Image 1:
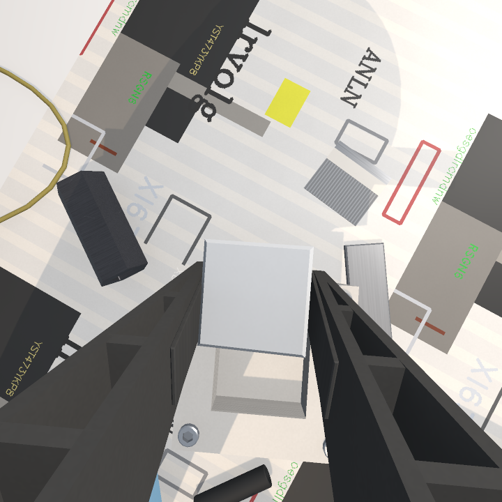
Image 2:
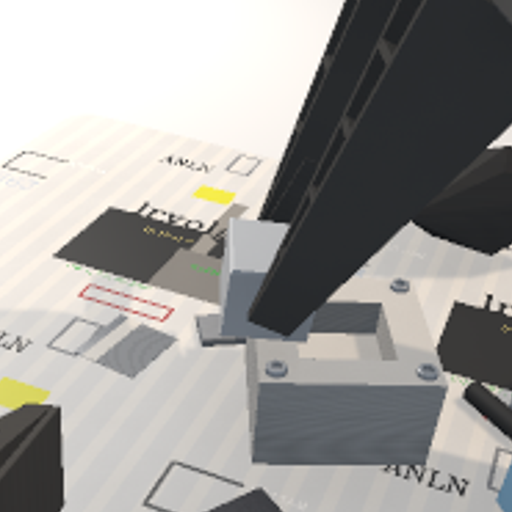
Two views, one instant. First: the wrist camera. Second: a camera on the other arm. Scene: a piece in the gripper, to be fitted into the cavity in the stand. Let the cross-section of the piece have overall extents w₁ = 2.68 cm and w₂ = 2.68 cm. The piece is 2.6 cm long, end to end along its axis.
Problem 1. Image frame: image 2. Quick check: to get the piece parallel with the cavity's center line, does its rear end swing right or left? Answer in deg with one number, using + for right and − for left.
-5
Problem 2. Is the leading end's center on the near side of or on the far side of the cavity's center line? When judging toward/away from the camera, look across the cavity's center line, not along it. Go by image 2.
Near side
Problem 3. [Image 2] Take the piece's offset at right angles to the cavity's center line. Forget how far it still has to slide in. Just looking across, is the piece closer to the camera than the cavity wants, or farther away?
closer
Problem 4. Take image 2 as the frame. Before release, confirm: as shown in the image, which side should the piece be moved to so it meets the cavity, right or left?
Right
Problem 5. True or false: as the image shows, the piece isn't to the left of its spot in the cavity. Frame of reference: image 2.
False
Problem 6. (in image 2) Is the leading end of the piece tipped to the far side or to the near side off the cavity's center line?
Far side
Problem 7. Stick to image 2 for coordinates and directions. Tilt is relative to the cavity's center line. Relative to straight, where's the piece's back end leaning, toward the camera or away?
It's leaning toward the camera.
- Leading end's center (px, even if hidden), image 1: (263, 285)
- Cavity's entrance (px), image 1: (261, 366)
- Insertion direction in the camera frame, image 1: [0.03, 0.06, 1.00]
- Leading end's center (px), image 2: (261, 311)
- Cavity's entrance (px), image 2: (342, 329)
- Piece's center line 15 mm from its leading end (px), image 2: (269, 275)
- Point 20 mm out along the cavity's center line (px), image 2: (351, 278)
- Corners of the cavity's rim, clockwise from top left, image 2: (291, 300), (382, 302), (398, 360), (299, 358)
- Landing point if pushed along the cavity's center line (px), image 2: (260, 329)
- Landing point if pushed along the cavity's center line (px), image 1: (263, 284)
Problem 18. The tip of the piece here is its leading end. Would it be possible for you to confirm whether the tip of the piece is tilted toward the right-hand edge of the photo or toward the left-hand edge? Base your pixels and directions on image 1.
It is tilted toward the right-hand edge.
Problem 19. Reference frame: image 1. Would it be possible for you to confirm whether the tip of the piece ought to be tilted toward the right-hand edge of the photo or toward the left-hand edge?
It ought to be tilted toward the left-hand edge.
